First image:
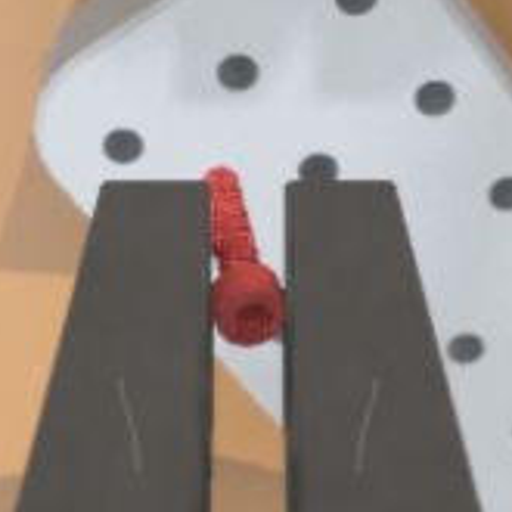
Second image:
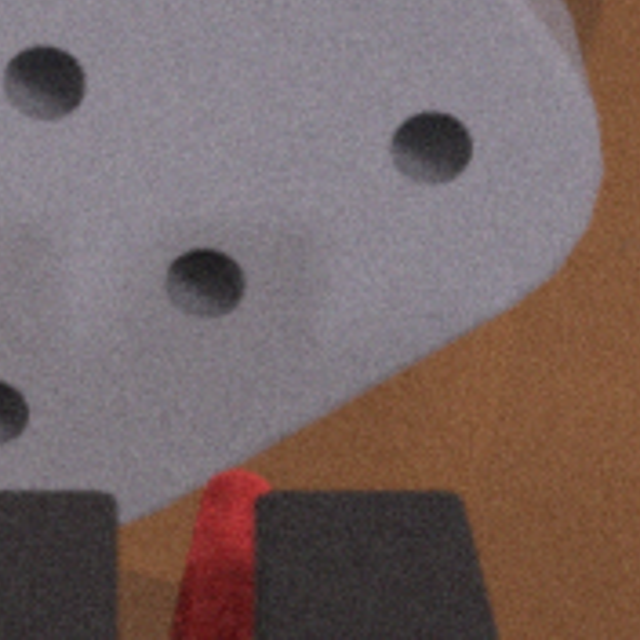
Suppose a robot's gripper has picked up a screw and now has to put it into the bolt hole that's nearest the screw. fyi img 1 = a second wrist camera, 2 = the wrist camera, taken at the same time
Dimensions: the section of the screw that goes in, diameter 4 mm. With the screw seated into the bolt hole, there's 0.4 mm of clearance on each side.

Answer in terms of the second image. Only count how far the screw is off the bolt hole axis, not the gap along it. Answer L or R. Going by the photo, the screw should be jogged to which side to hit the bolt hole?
L
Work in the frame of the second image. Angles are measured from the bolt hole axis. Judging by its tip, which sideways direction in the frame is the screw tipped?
Right
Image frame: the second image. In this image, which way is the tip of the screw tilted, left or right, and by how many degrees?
Right, 7 degrees
